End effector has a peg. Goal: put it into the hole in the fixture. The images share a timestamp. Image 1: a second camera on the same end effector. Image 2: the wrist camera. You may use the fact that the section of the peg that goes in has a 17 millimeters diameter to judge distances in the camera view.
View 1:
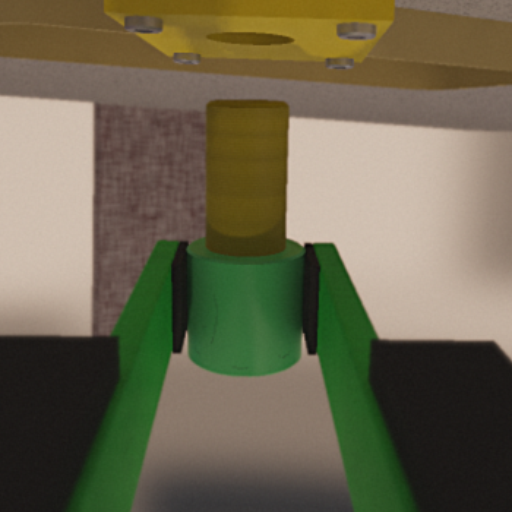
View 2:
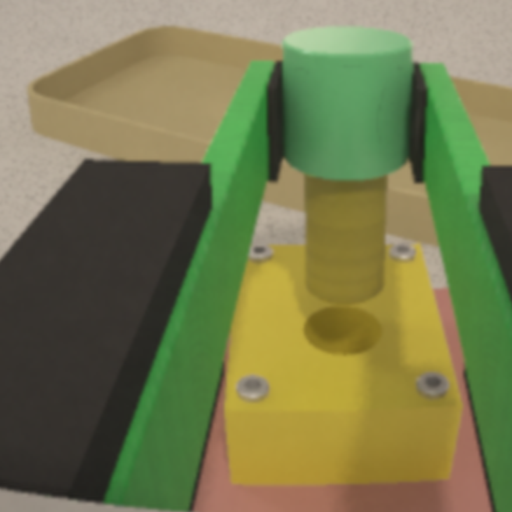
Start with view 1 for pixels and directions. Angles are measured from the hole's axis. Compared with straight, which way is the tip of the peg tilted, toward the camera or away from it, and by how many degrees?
Toward the camera, 6°

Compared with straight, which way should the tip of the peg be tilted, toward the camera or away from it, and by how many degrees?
Away from the camera, 6°
